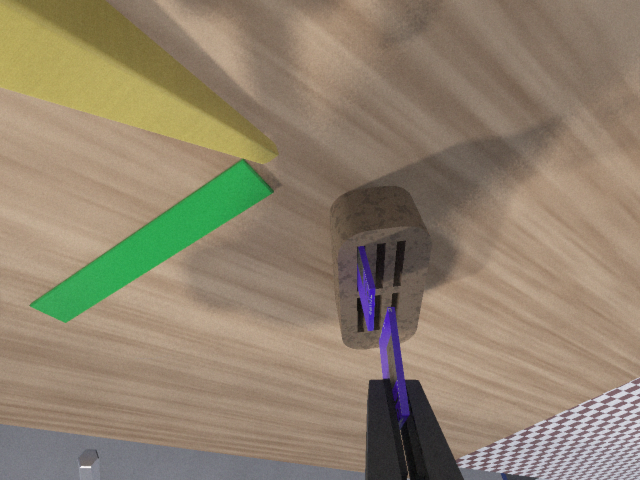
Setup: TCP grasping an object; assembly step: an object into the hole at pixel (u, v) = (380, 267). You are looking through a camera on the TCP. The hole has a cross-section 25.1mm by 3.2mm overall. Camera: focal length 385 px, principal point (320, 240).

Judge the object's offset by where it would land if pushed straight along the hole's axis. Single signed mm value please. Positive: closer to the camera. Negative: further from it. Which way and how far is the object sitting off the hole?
-1.3
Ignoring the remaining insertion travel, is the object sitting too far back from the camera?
Yes.
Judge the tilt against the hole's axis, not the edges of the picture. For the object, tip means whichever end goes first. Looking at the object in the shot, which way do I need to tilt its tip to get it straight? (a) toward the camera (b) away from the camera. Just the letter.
b
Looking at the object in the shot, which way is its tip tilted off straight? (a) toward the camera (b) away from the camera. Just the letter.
a
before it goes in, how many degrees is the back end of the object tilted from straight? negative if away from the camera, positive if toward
-6°
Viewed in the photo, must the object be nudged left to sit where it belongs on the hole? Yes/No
No
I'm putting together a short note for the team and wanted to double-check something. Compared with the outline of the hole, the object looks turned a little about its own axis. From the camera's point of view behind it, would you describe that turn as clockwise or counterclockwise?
Clockwise
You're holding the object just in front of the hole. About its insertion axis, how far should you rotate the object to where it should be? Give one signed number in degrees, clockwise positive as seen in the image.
-4°
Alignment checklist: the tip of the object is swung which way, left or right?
right
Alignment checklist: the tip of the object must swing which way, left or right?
left
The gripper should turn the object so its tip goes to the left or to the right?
So the tip goes to the left.
